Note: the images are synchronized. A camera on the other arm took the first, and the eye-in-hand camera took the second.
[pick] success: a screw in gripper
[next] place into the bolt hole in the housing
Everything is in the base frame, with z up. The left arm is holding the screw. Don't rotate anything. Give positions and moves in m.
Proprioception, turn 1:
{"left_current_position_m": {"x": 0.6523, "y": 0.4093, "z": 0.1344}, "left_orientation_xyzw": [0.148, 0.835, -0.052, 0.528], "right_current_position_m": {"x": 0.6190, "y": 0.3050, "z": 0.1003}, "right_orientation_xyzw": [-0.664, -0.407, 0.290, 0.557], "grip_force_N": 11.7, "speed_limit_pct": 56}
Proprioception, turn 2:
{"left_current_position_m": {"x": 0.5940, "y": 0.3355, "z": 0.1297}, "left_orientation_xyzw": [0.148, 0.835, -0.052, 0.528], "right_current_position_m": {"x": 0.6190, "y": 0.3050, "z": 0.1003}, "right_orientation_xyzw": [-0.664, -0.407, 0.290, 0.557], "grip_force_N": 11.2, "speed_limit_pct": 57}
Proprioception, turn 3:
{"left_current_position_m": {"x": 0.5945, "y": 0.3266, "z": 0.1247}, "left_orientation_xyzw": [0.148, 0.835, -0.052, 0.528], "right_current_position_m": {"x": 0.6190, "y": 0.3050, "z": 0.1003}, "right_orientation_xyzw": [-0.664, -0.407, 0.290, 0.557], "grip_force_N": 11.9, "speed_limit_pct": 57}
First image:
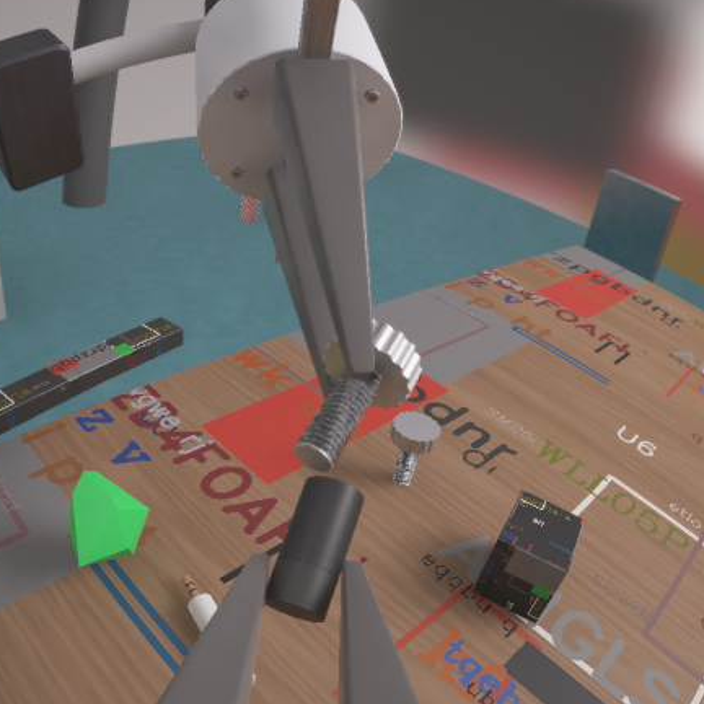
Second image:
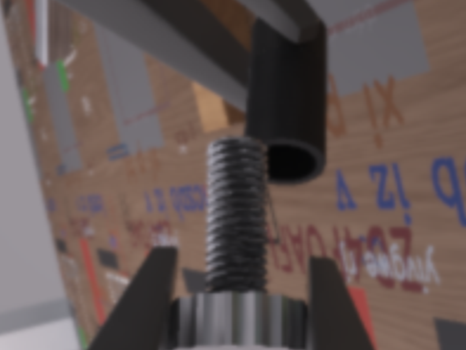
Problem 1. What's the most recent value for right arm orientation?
[-0.664, -0.407, 0.290, 0.557]
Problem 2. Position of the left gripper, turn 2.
{"x": 0.5940, "y": 0.3355, "z": 0.1297}
